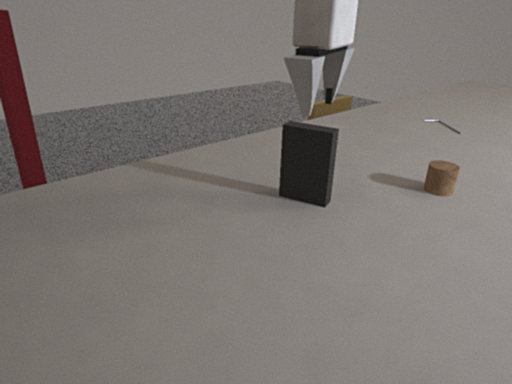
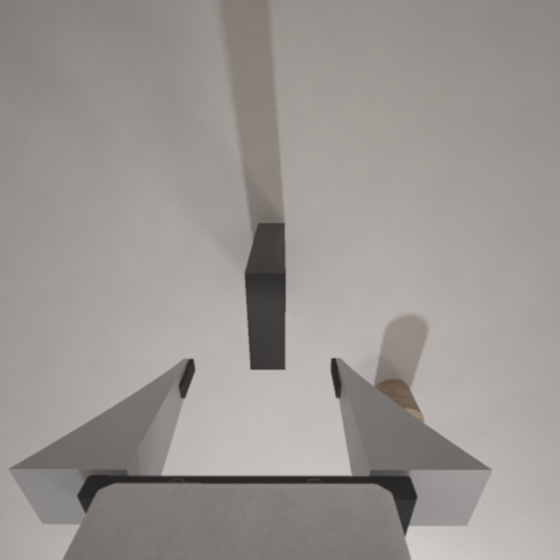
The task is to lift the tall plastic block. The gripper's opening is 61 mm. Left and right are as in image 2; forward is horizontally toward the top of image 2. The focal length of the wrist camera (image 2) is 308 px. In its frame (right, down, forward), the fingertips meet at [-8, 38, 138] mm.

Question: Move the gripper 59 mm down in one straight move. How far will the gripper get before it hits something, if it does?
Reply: All the way

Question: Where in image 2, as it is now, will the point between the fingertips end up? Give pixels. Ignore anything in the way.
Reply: [268, 299]

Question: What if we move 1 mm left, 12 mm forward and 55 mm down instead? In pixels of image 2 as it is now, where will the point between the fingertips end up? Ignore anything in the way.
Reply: [265, 285]

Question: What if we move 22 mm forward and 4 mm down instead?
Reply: [261, 317]

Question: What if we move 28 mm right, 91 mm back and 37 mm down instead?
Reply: [309, 431]

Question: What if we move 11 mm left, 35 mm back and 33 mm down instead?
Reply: [249, 372]

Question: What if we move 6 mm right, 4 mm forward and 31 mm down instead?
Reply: [277, 318]

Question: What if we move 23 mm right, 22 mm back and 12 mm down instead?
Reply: [309, 382]

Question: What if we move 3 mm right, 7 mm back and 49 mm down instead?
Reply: [272, 317]

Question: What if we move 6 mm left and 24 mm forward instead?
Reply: [247, 317]
